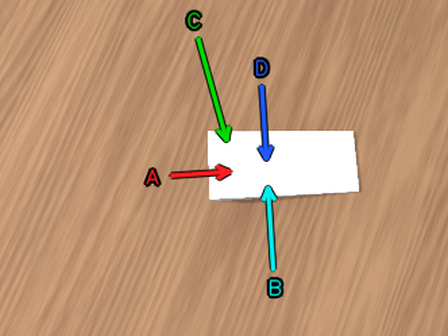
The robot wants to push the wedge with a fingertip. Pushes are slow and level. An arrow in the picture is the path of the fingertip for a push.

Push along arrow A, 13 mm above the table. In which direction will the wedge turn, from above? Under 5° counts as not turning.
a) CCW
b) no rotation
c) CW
b
